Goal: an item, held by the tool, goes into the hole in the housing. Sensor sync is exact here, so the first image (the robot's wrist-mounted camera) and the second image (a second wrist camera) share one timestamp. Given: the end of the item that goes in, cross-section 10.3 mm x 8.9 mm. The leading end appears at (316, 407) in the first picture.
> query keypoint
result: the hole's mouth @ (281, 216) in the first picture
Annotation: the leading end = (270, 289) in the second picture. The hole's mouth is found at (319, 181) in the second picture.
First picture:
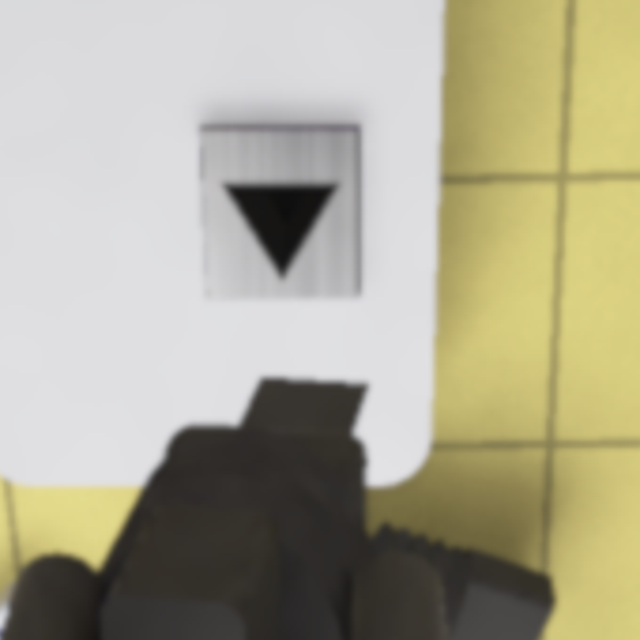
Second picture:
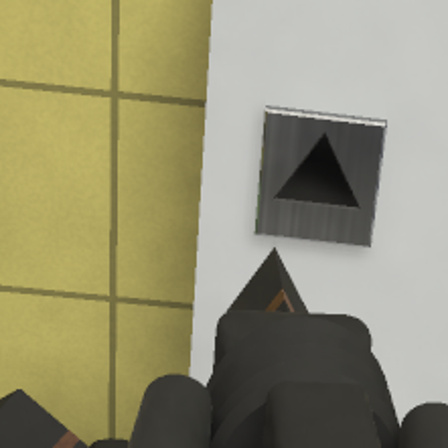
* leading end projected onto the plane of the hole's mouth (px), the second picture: (291, 159)
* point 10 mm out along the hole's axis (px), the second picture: (316, 206)
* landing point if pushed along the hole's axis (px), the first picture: (320, 240)
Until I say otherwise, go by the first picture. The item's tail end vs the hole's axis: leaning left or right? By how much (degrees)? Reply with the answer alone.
9 degrees left
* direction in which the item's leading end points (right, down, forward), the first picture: [0.15, -0.49, 0.86]
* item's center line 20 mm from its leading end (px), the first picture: (278, 506)
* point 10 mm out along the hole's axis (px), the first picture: (278, 247)
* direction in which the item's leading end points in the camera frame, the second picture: [-0.15, -0.52, 0.84]
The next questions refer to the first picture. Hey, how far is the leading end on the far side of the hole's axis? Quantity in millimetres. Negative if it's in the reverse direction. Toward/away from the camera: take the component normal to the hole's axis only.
2.6
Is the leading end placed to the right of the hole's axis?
yes
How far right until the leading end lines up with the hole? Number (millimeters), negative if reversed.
-4.7
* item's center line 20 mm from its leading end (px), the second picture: (284, 371)
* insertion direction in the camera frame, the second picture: [0.00, -0.50, 0.86]
